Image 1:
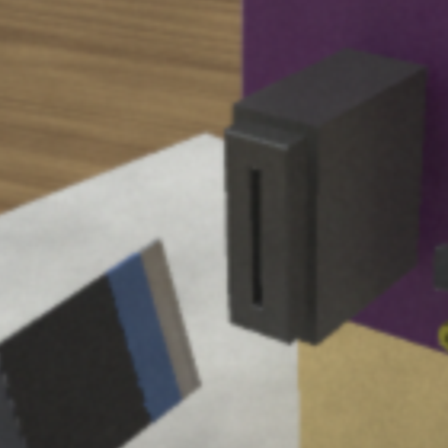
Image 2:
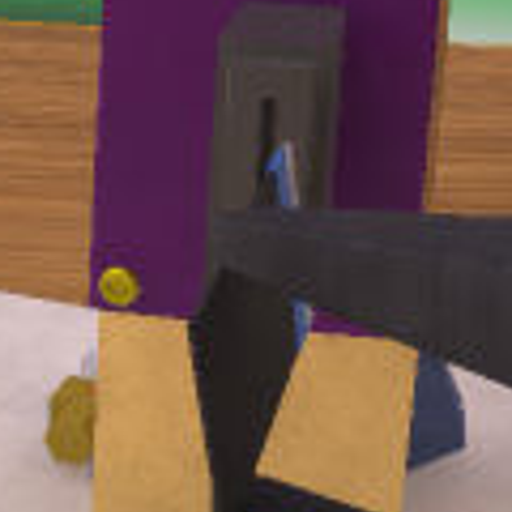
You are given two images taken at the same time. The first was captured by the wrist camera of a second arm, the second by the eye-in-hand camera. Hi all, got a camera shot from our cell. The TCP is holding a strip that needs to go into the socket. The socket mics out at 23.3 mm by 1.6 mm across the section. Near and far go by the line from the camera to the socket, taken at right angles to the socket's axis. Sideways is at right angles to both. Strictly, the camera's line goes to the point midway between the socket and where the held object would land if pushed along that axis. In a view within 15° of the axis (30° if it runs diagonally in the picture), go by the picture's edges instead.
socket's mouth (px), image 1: (255,240)
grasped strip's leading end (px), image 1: (179,314)
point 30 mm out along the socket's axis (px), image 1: (127,324)
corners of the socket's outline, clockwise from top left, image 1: (250,169), (259,171), (260,308), (252,305)
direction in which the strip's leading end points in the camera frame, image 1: [0.52, -0.42, 0.75]
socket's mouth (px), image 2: (263,184)
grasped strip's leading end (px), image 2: (298,230)
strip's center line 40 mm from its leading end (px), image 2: (229,391)
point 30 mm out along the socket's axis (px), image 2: (237,252)
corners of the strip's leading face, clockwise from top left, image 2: (282,140), (290,140), (313,316), (305,317)
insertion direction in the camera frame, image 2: [0.10, -0.06, 0.99]
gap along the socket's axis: 26.8 mm
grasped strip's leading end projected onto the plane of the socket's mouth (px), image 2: (313,172)
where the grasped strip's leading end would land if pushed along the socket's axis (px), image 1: (291,238)
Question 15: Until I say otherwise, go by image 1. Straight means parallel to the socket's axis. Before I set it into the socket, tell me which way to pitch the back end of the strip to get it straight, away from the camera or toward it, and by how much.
Toward the camera by 7.1°
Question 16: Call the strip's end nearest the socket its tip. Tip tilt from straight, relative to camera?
7.1° toward the camera.
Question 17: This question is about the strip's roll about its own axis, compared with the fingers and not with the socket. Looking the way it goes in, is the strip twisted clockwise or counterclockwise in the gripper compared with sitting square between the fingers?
It's twisted counterclockwise in the gripper.
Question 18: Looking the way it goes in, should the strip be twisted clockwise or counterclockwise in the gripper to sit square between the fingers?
It should be twisted clockwise in the gripper.
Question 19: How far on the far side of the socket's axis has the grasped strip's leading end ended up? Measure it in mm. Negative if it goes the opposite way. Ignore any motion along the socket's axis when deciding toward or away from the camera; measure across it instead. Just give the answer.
-6.4
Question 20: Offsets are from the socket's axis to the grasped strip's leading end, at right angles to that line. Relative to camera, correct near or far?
Far
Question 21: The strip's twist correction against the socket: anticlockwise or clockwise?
The twist correction is clockwise.
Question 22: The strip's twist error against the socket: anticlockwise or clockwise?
The twist error is anticlockwise.
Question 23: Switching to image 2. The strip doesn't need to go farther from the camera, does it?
Yes, it does.
